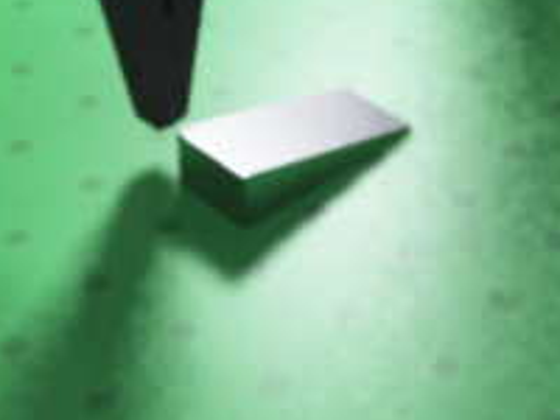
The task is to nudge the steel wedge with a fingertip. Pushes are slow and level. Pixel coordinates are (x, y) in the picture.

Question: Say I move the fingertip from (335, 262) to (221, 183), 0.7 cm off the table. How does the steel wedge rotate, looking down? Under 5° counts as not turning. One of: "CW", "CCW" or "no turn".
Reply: CW
